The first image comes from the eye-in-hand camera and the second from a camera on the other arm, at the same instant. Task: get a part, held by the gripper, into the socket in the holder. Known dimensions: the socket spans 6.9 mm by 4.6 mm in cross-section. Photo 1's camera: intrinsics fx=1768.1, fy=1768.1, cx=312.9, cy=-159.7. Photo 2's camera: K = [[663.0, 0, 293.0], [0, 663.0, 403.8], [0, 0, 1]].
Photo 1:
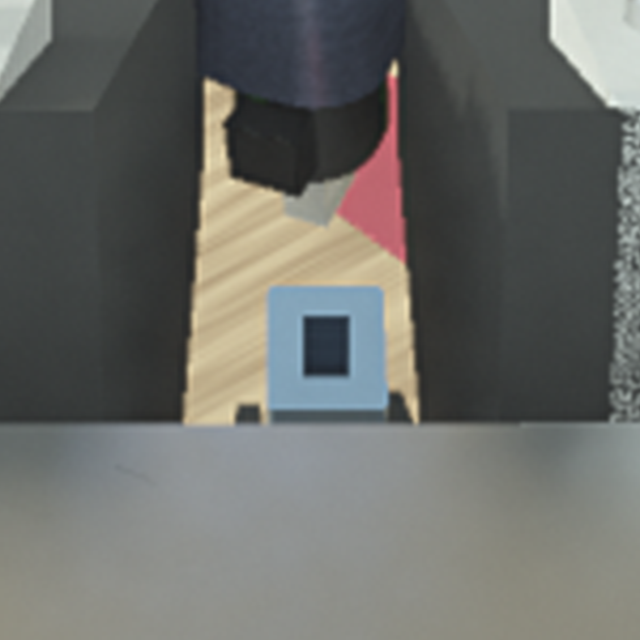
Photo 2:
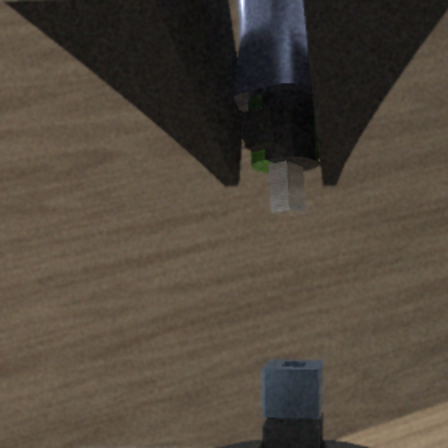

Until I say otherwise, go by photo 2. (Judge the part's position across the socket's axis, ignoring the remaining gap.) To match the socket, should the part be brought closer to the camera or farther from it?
Farther
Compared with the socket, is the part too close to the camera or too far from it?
Too close
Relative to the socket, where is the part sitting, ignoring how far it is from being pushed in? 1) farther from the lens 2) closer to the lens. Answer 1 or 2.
2
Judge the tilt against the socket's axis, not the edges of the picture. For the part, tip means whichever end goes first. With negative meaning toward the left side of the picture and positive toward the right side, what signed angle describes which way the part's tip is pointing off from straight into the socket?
+3°
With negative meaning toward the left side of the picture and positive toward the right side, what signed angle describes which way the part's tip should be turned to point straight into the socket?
-3°
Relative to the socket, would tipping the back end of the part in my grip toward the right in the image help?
Yes
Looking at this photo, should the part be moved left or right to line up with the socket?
It should be moved right.
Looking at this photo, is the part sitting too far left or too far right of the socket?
It's sitting too far left.
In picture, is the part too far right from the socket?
No
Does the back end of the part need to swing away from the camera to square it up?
No
